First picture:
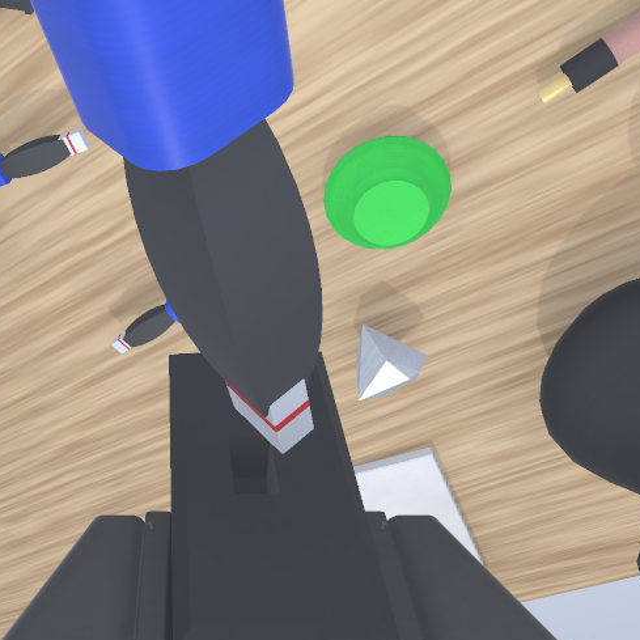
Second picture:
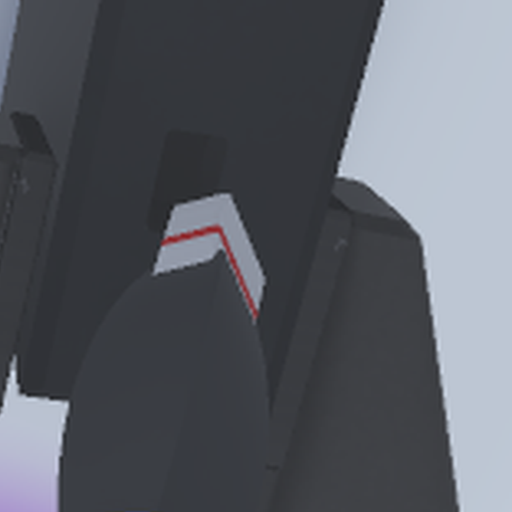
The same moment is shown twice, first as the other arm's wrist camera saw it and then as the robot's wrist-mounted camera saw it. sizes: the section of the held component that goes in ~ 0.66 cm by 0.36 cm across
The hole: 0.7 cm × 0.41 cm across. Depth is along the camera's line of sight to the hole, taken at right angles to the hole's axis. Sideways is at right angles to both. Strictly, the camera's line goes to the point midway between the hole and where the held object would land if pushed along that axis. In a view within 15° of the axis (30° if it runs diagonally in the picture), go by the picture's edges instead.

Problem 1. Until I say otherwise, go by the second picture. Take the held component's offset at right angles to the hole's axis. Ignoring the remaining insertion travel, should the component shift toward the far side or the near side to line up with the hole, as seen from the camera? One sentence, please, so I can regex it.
It should shift toward the near side.
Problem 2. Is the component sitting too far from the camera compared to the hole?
Yes
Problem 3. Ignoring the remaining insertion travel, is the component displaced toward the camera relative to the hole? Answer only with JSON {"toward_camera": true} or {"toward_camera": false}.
{"toward_camera": false}
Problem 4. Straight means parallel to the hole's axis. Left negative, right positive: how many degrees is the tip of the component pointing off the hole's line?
18.8°
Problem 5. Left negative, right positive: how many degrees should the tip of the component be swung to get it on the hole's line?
-18.8°
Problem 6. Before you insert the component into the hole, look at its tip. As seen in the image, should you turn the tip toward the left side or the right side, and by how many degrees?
The left side, 18.8 degrees
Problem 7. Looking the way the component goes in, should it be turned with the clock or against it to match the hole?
With it
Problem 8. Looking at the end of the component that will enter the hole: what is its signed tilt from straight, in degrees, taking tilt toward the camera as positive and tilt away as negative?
3.2°
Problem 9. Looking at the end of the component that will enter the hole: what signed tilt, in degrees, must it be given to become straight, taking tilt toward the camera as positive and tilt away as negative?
-3.2°
